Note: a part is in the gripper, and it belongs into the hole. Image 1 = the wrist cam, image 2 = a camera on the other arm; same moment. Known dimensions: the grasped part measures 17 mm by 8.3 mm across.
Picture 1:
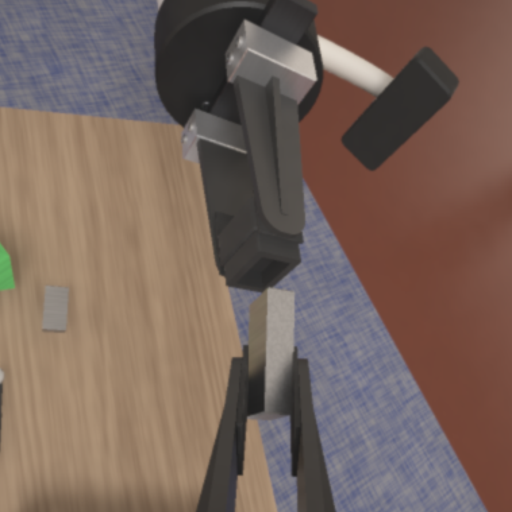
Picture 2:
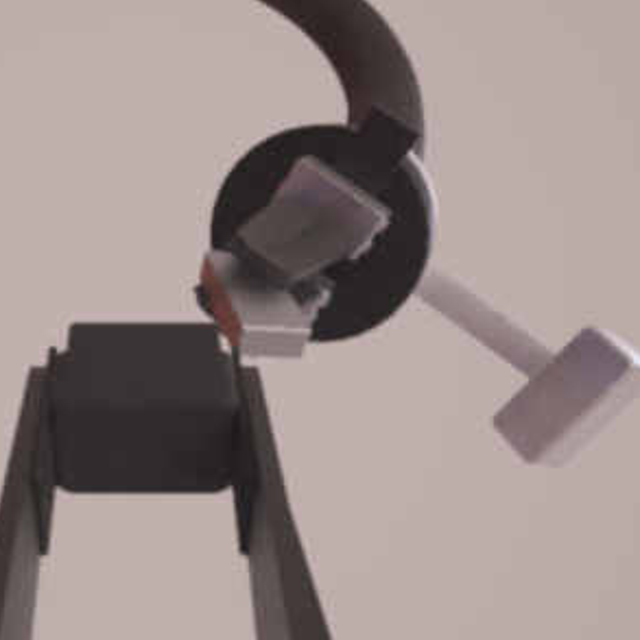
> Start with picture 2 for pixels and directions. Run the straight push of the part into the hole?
Not yet. Swing the part's rear end 10.3° right, pivoting on its tip. Roll it 10.6° clockwise, as seen from its rear end. Move the part 27.2 mm left and 21.1 mm towards the camera. Then push it straight in.
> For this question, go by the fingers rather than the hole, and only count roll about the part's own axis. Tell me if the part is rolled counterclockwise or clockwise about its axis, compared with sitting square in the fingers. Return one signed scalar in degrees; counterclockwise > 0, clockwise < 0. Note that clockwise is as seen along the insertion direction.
-20.0
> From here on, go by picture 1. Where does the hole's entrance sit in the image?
[262, 273]
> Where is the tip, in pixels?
[271, 297]
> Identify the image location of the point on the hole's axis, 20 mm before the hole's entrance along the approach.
[267, 320]
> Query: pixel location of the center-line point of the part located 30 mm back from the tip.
[268, 394]
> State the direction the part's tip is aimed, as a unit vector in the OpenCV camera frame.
[0.02, -0.96, 0.27]
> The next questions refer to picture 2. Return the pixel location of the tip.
[273, 343]
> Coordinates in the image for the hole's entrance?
[144, 362]
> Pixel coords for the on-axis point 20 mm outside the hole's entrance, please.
[144, 303]
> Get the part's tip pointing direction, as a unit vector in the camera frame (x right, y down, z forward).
[0.18, 0.57, -0.81]
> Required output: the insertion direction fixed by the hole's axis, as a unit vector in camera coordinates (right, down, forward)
[0.00, 0.61, -0.79]
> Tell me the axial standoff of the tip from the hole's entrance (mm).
28.1 mm
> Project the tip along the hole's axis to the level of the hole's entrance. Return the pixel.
[290, 428]
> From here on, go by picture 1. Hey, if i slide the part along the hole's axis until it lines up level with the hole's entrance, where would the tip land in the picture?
[262, 221]
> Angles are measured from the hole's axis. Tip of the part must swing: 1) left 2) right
1
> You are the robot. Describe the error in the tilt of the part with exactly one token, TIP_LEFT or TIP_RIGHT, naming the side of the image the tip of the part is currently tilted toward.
TIP_RIGHT
